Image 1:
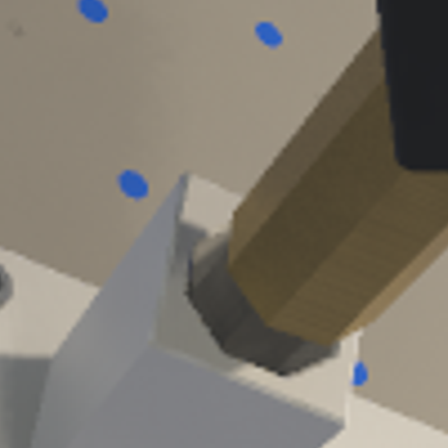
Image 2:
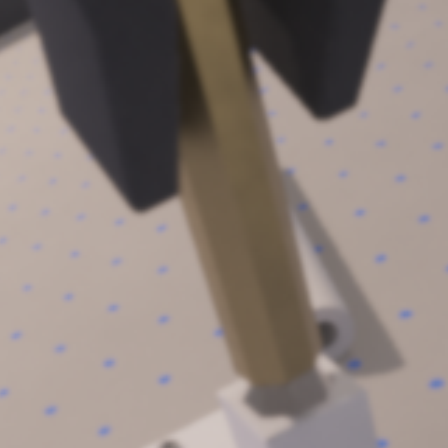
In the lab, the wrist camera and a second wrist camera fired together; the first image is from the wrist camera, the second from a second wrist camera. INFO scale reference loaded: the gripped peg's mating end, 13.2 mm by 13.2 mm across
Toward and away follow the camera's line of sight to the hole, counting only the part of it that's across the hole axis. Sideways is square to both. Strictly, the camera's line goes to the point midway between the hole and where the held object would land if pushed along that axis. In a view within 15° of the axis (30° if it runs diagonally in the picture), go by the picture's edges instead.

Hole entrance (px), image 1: (267, 296)
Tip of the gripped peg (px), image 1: (301, 270)
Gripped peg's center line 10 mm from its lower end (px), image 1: (356, 208)
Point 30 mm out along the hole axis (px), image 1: (442, 96)
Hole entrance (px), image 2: (288, 389)
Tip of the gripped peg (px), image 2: (279, 361)
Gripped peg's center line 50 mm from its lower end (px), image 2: (185, 27)
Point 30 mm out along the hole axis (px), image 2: (240, 217)
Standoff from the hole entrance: 5.1 mm
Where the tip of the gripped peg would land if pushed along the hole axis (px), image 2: (286, 387)
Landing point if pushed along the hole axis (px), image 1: (275, 300)
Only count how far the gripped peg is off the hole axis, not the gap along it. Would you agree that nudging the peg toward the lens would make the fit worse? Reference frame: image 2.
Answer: No
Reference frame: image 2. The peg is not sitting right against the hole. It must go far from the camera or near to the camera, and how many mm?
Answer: Near to the camera, by 0.7 mm.
